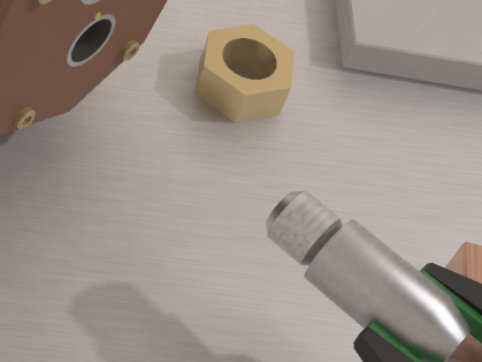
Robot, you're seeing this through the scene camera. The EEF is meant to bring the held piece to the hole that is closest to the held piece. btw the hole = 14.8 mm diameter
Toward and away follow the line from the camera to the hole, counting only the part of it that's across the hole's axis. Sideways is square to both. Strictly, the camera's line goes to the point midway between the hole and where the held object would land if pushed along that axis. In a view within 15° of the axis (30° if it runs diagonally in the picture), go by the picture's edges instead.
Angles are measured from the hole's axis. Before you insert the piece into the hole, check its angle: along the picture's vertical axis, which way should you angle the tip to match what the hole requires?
Up
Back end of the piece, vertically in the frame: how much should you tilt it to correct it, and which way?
2.2°, down
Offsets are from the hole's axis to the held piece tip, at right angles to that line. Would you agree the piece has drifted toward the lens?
No
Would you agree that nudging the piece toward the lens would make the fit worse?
No
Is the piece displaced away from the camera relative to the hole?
Yes
